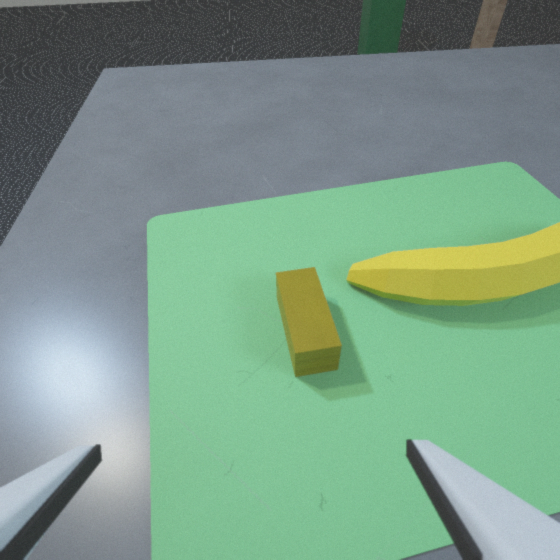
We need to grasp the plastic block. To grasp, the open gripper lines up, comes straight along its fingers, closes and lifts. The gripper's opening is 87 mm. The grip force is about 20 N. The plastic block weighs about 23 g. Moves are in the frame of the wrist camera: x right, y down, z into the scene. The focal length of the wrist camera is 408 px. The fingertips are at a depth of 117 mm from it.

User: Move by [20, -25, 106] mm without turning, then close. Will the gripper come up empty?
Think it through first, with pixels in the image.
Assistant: Open fingertips: [222, 324] and [382, 321]
Their height above the table: 4 mm
Way in: clear.
The fingers overlap it by 30 mm from their tips.
Width at the pads: 24 mm
Once gripped, the pads press on it head-on.
Weight: about 23 g
Center of mass: [305, 319]
The pads can hold that.
Answer: No
